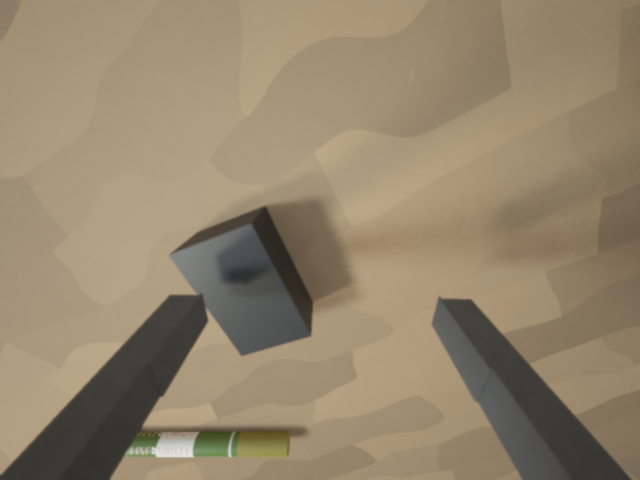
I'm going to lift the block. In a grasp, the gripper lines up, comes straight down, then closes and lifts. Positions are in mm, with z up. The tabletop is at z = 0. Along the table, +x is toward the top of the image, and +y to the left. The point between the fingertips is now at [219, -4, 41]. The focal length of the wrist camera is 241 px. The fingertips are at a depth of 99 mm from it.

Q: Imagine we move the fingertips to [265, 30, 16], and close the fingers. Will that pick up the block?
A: No
